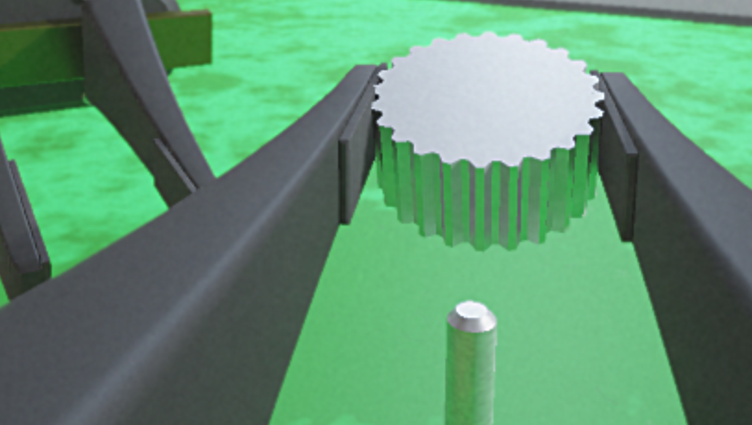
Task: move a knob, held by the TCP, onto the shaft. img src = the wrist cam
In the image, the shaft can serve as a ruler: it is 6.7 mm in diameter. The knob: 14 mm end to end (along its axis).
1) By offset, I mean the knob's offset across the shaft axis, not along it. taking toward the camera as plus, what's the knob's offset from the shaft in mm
-12.8 mm
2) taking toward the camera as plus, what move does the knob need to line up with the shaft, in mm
+12.8 mm
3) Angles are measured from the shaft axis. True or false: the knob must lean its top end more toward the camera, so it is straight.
False
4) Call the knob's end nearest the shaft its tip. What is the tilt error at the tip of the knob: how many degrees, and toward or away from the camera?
20° away from the camera
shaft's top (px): (471, 310)
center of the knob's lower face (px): (485, 172)
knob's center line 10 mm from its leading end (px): (484, 116)
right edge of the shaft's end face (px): (486, 311)
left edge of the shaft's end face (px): (456, 308)
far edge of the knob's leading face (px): (485, 112)
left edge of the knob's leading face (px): (385, 169)
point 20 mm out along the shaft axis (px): (475, 169)
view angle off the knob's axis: 50°
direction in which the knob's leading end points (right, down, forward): [0.08, 0.85, 0.52]
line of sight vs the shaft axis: 61°
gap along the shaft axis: 14.8 mm
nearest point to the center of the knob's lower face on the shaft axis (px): (474, 207)
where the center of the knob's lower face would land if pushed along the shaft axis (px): (482, 266)
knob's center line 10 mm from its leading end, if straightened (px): (487, 106)
